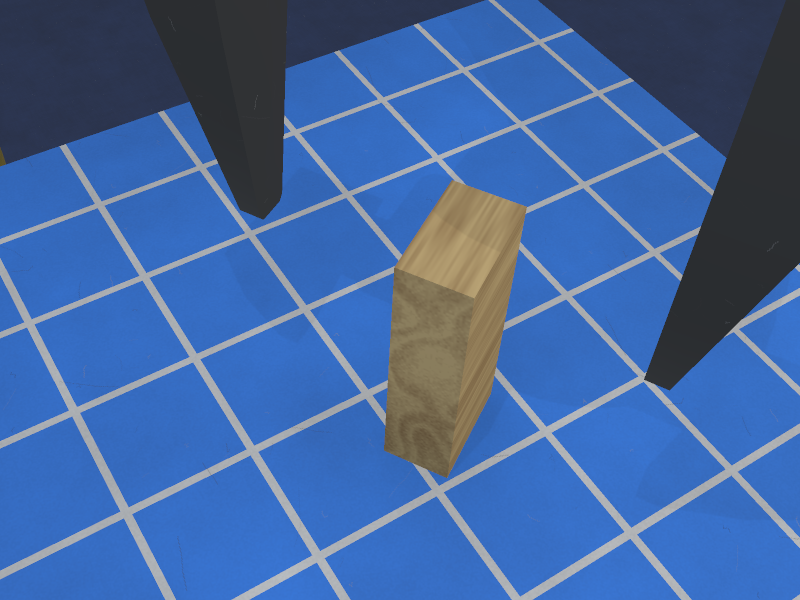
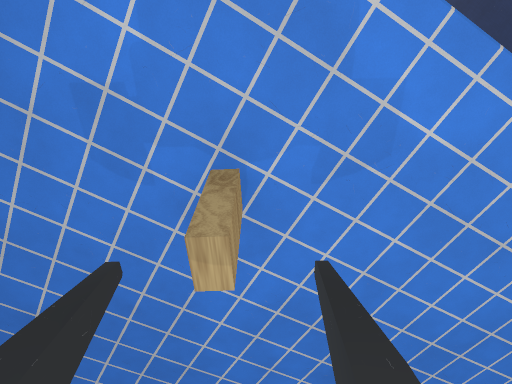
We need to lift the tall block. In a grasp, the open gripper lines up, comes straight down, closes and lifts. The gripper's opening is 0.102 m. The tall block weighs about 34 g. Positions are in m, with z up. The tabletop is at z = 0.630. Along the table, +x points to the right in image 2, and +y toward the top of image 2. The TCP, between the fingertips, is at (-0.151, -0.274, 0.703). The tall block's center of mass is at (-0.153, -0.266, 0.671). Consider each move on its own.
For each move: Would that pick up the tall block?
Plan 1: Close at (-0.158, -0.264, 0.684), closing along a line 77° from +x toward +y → Yes
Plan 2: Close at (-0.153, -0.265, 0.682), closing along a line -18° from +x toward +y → Yes
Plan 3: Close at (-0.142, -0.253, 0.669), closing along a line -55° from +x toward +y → No
